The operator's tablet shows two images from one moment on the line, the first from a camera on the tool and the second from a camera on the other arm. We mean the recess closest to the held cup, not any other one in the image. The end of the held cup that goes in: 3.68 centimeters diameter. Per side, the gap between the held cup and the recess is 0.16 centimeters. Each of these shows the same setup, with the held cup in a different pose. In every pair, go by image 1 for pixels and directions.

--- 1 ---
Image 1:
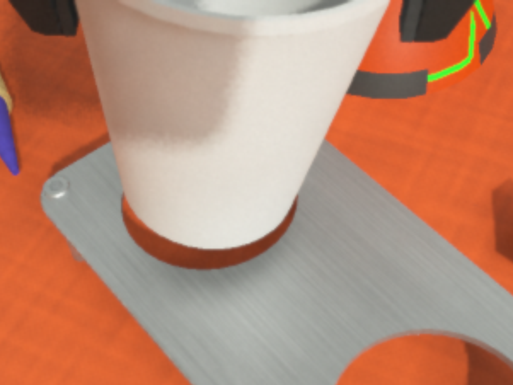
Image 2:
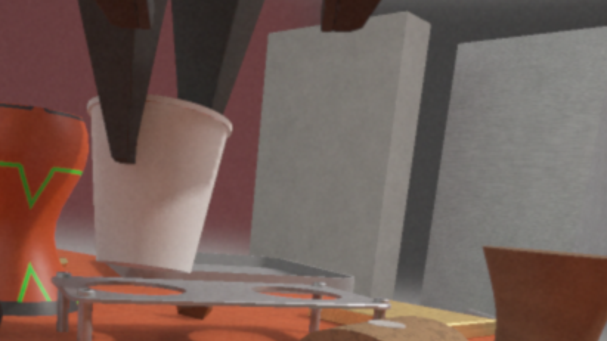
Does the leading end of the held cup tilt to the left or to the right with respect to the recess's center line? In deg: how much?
Left, 9°
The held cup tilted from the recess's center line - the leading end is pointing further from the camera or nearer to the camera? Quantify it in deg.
Further, 1°
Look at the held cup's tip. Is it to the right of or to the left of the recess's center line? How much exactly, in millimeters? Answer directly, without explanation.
Right, 0.5 mm
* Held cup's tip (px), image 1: (208, 179)
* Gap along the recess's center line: 8.2 mm

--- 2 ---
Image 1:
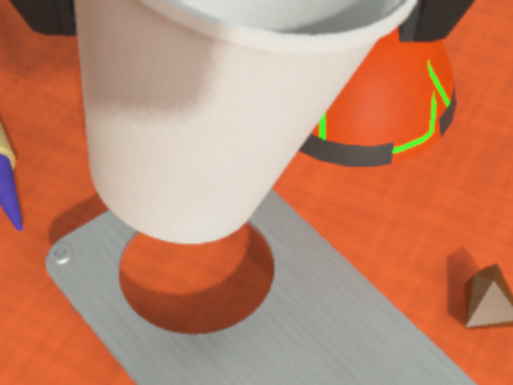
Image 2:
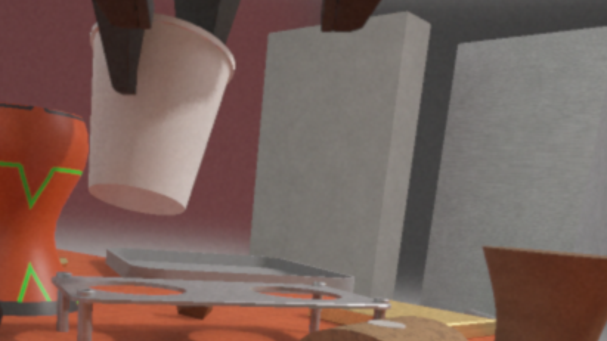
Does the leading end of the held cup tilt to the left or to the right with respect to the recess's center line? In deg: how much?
Left, 15°
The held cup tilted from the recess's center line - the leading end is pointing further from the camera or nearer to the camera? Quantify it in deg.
Further, 3°
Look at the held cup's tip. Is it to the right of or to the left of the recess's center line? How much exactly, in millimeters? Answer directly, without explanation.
Left, 2.3 mm
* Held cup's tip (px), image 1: (176, 171)
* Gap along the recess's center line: 33.3 mm
